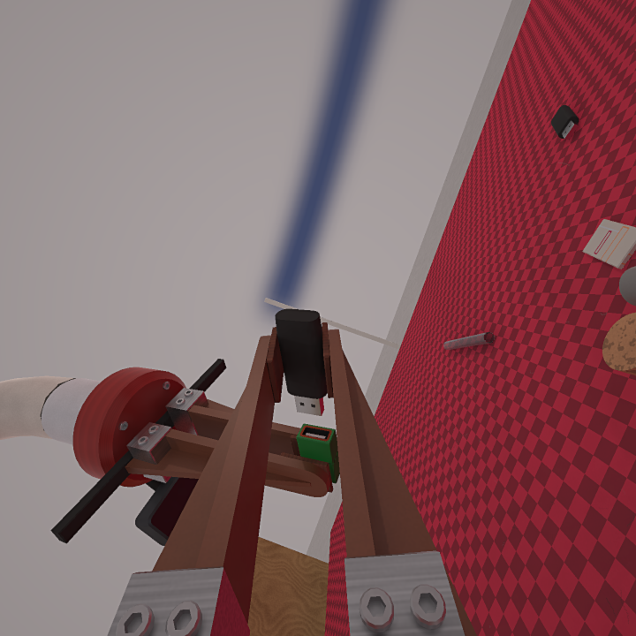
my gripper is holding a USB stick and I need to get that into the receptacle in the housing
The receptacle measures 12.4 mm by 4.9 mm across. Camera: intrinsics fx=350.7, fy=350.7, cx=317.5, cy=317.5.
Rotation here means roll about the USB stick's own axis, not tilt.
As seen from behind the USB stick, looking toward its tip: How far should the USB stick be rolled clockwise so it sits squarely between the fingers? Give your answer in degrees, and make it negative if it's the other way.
-20
